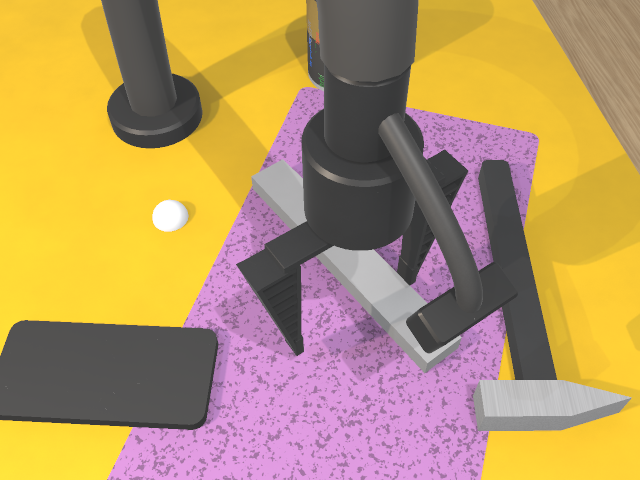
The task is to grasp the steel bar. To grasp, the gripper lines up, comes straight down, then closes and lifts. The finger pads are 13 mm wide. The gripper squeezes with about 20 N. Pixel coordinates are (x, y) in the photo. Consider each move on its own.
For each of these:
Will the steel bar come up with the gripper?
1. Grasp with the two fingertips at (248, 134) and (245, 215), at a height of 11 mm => No.
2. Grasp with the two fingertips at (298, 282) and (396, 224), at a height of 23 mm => No.
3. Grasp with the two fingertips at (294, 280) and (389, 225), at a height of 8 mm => Yes.
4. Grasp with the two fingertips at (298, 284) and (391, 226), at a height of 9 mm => Yes.
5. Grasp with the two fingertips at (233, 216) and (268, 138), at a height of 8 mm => No.
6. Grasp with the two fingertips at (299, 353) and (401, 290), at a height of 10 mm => No.
